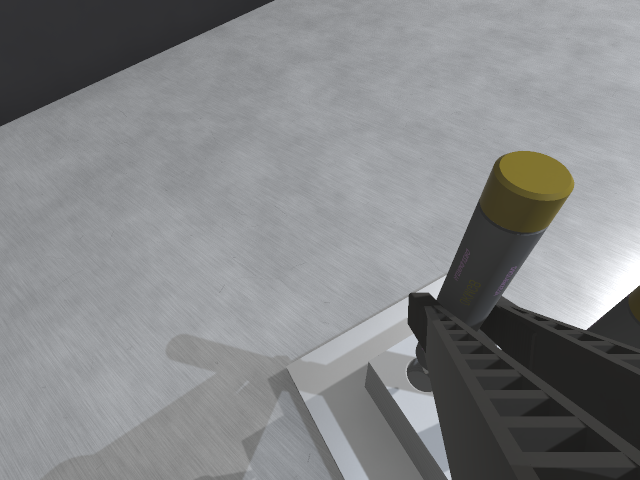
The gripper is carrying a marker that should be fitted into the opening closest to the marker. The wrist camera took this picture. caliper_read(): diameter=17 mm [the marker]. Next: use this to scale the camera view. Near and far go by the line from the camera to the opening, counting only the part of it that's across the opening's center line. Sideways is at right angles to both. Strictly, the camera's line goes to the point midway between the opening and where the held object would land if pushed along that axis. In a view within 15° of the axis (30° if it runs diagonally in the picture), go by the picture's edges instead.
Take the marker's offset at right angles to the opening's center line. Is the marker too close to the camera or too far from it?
Too close
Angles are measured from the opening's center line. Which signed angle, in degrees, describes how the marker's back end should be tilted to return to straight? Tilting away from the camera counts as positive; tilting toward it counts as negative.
-2°
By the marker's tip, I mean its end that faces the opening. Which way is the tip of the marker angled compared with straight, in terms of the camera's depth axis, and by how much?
Toward the camera, 2°
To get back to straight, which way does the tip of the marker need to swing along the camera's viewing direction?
Away from the camera
